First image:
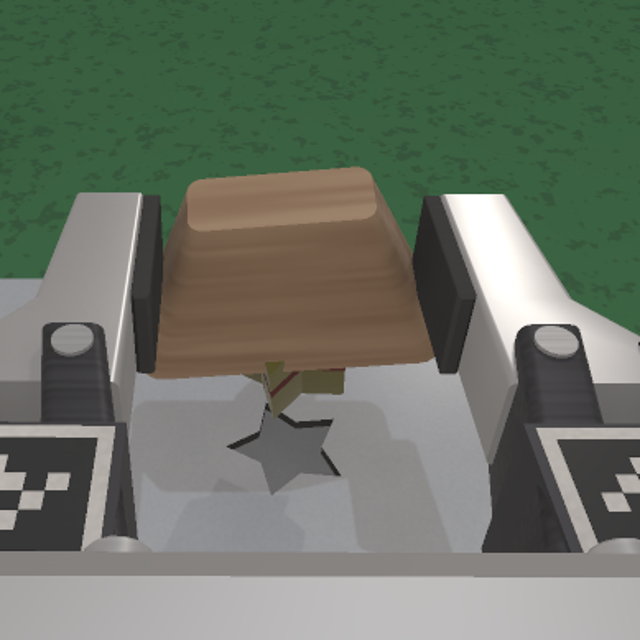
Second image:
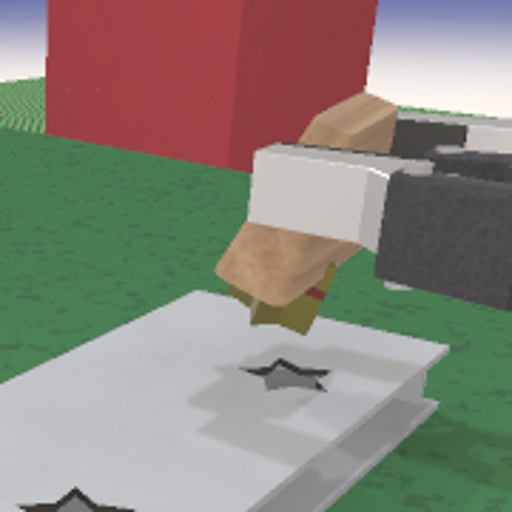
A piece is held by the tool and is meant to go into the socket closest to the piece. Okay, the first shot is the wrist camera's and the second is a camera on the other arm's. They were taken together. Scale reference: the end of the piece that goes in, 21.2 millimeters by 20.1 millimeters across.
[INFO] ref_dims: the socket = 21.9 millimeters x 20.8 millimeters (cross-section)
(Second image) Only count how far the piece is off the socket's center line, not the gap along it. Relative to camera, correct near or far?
Near
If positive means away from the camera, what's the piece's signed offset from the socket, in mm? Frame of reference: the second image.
+2 mm
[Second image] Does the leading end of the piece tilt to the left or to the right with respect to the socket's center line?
Left
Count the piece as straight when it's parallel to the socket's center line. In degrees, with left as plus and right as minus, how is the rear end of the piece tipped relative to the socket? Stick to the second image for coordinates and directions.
-14.3°
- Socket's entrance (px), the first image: [287, 446]
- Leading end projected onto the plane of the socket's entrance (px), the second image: [265, 369]
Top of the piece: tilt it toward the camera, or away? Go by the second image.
Away
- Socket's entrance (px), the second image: [288, 375]
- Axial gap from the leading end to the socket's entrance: 15 mm
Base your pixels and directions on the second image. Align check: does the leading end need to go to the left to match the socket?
No
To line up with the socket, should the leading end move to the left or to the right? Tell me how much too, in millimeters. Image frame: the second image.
Right, 5 mm
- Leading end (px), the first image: [289, 365]
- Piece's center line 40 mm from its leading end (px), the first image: [282, 237]
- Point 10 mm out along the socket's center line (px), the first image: [290, 410]
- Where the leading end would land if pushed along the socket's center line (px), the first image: [284, 422]
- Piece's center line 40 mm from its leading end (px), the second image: [340, 152]
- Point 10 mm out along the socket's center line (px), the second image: [294, 335]
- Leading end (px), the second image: [272, 309]
